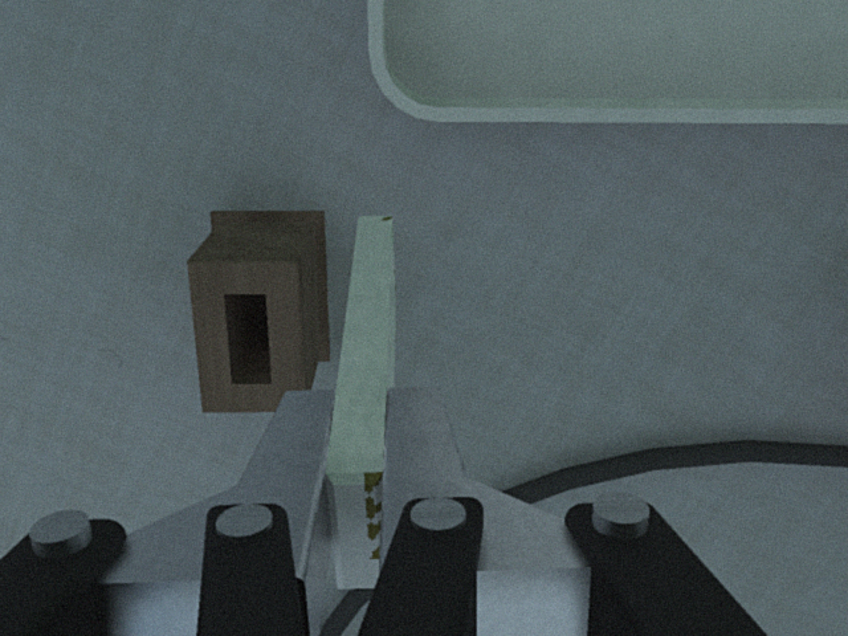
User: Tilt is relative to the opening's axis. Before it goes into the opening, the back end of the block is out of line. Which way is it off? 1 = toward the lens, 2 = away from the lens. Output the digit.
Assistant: 2
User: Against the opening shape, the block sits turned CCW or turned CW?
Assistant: CCW
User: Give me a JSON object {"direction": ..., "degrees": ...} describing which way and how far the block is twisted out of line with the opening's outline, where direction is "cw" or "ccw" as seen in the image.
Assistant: {"direction": "ccw", "degrees": 2}
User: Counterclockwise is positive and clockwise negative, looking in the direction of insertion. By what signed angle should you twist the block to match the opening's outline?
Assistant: -2°
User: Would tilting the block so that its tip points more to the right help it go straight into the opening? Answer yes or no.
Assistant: yes
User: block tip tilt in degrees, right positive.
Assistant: -3
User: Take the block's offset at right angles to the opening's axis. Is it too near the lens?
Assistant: Yes
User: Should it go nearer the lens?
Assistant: No
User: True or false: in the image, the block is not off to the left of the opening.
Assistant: True
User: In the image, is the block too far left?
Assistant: No
